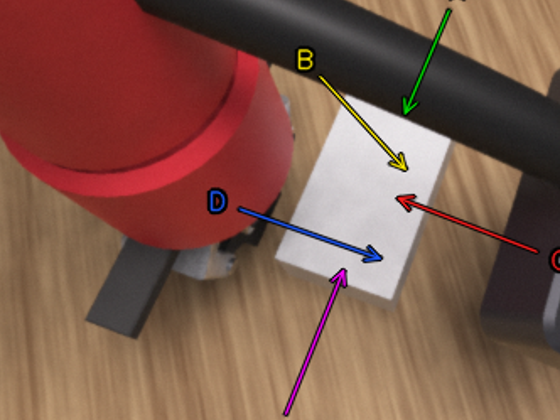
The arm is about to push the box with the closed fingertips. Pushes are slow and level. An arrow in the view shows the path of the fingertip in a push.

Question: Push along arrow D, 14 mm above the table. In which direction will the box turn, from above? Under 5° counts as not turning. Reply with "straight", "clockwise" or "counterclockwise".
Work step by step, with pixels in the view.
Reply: The push goes from (239, 209) to (379, 258).
In the view, it goes mostly right.
The center of mass is at (374, 191).
The push's line passes below the center of mass.
Pushing right, below the center of mass, turns it counterclockwise.
Answer: counterclockwise
